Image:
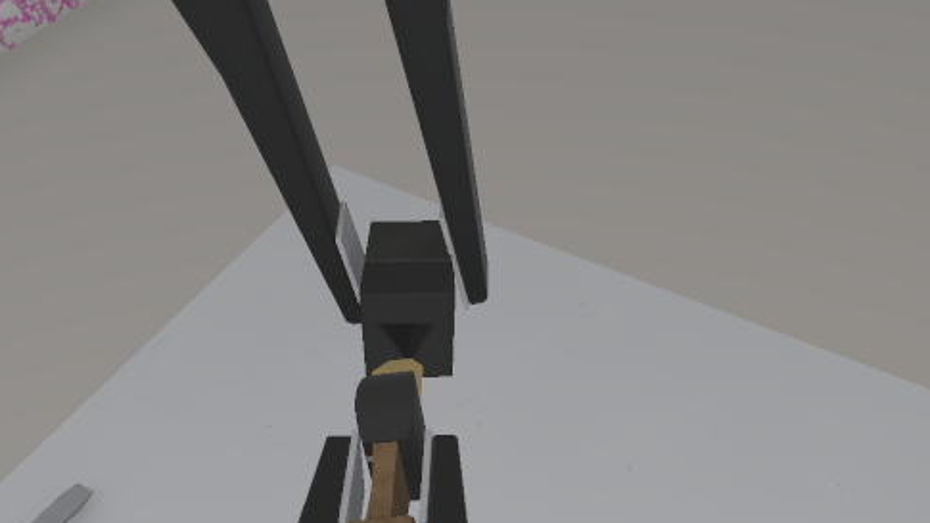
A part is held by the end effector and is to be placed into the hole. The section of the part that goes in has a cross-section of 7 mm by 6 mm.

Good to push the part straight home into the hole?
No. Tilt the part's back end 3° toward the viewer, pivoting on its leading end. Roll it 7° clockwise, as seen from its back end. Shift the part 0.002 m away from the viewer. Then slide it straight in.

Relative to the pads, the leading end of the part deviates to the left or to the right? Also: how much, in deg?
0°

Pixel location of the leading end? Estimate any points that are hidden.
(401, 365)

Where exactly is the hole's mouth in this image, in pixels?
(406, 337)

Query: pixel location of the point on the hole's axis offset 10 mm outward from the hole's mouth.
(403, 376)

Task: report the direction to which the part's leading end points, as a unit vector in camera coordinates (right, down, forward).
[0.02, -0.66, 0.75]

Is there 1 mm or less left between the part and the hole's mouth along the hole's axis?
No

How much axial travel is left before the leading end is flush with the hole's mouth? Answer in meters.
0.011 m

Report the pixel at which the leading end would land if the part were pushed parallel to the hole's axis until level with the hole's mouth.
(405, 324)
